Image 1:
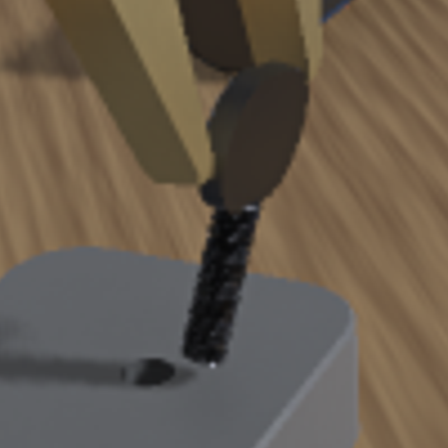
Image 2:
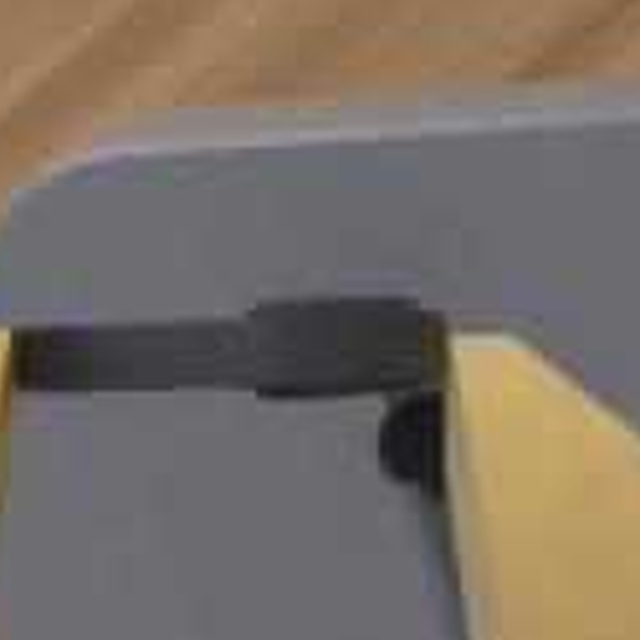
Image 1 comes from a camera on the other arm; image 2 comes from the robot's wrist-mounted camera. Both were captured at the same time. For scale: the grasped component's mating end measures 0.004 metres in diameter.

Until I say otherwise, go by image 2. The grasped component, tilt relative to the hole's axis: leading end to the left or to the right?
Right
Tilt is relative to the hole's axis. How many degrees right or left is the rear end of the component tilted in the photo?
15.6° left.
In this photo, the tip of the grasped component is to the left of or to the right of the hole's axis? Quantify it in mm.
Left, 1.4 mm
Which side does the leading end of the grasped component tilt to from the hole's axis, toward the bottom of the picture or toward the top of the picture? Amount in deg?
Down, 9.1°
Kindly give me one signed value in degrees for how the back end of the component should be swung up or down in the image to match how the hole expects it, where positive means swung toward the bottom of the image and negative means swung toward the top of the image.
+9.1°
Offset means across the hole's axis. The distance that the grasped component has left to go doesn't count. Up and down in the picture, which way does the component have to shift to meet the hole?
Down
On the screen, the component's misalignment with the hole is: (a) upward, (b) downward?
(a) upward
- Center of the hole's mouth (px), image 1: [147, 372]
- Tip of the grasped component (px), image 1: [202, 356]
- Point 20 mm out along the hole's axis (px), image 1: [127, 157]
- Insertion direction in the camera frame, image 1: [0.03, 0.85, 0.52]
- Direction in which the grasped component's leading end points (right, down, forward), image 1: [-0.23, 0.90, 0.36]
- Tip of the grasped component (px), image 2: [398, 344]
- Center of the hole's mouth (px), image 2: [432, 446]
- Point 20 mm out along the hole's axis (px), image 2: [406, 563]
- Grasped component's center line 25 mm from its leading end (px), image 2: [169, 355]
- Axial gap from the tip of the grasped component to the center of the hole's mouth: 2.0 mm
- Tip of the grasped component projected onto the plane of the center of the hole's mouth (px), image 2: [401, 335]
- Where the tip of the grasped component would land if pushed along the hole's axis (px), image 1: [204, 377]
